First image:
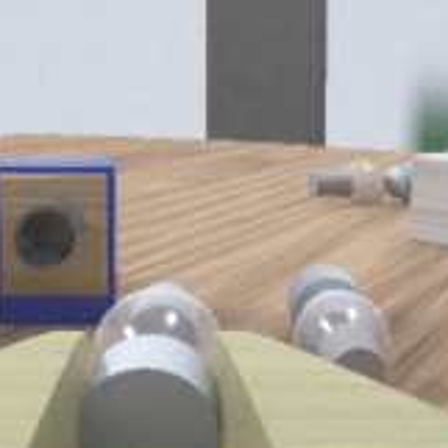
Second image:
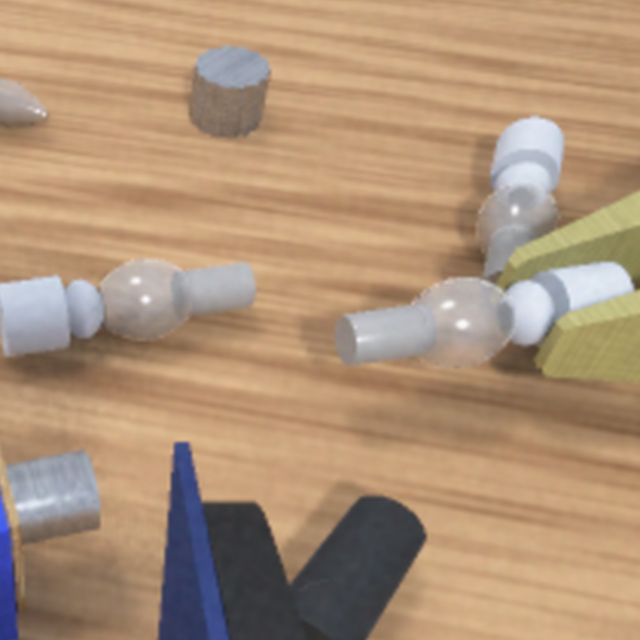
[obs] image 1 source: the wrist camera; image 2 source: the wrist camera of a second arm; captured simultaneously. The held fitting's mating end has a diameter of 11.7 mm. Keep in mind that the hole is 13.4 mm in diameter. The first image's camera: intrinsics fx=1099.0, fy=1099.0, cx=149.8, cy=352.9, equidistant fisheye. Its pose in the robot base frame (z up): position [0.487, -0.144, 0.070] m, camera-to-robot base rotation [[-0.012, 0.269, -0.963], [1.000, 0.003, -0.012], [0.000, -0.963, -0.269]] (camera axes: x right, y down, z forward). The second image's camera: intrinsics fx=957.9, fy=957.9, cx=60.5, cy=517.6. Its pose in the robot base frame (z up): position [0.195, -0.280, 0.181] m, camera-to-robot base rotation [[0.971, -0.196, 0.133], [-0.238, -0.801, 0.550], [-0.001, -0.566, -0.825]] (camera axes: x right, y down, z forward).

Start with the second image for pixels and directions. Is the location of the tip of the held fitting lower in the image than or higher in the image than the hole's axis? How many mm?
20.8 mm higher

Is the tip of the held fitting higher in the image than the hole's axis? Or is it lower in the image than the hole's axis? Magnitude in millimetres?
20.8 mm higher

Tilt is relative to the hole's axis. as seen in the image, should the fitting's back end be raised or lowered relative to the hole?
it should be raised.

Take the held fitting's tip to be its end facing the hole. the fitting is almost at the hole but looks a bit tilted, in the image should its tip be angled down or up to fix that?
its tip should be angled down.

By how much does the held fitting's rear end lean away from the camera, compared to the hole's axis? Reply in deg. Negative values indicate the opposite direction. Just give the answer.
-1

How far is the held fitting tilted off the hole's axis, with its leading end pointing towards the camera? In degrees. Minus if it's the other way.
-1

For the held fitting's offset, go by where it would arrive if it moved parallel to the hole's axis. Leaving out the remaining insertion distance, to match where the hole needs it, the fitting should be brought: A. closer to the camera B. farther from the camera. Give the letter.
A

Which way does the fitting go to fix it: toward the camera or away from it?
Toward the camera, 19.1 mm.
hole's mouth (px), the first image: [47, 238]
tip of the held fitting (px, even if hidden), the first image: [165, 313]
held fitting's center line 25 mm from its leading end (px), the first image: [159, 350]
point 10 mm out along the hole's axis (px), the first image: [42, 245]
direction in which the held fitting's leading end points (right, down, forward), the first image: [0.05, -0.27, 0.96]
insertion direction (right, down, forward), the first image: [0.01, -0.27, 0.96]
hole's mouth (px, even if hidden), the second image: [90, 489]
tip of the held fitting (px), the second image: [345, 341]
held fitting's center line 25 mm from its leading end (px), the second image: [448, 325]
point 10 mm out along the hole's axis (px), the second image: [138, 479]
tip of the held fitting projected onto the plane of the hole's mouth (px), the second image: [57, 394]
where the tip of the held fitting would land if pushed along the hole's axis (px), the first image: [165, 247]
